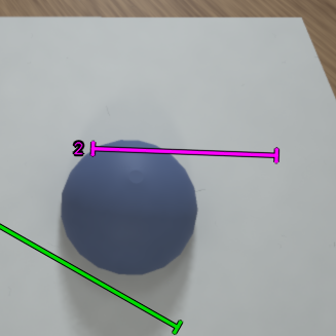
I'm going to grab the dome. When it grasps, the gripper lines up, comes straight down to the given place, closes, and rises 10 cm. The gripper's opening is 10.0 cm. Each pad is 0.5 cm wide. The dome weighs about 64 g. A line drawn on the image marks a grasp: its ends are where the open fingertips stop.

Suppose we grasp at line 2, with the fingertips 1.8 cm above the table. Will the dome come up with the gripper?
No.
